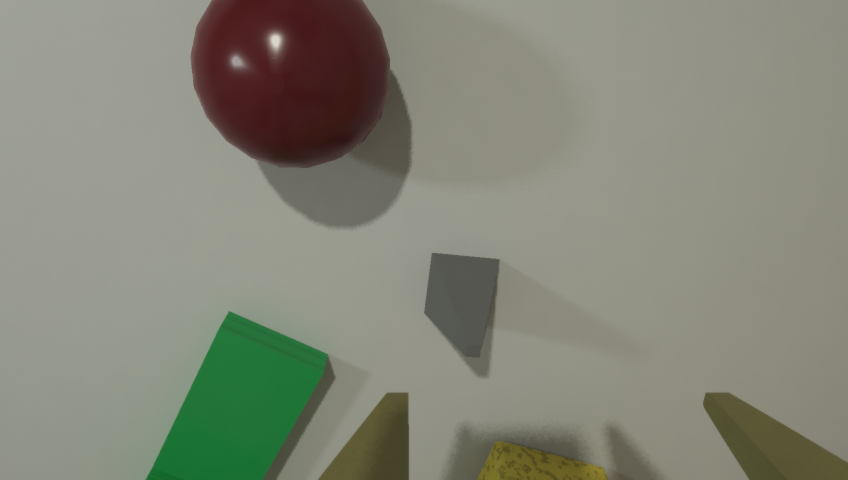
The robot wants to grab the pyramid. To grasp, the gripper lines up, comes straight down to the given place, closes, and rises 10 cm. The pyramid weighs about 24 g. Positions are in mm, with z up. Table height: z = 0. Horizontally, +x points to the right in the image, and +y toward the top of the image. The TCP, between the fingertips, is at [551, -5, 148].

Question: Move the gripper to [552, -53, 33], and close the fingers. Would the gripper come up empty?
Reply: No
